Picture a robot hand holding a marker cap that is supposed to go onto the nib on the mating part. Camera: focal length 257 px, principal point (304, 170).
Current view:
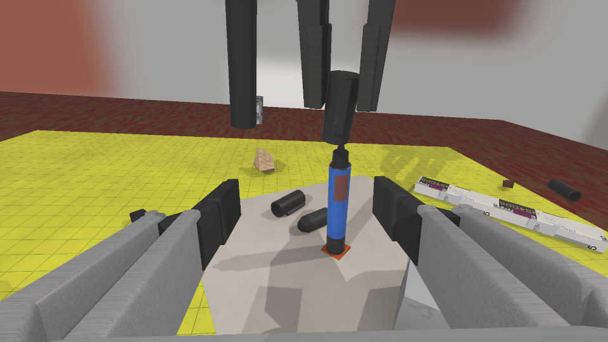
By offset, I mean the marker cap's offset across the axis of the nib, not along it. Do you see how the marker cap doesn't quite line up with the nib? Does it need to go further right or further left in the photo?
It needs to go further right.

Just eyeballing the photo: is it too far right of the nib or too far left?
It's too far left.

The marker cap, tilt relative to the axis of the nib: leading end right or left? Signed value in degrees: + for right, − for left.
-6

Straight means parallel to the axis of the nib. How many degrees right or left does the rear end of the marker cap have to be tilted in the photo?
6° left.

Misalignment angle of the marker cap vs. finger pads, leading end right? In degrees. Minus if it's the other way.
-6

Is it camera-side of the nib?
Yes.
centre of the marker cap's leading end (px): (335, 138)
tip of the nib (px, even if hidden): (341, 143)
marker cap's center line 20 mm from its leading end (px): (340, 104)
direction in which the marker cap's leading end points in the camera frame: [-0.08, 0.84, 0.54]
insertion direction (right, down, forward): [0.02, 0.86, 0.52]
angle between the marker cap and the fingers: 6°
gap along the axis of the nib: 10.0 mm
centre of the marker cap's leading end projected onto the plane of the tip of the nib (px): (334, 154)
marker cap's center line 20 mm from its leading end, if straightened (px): (336, 104)
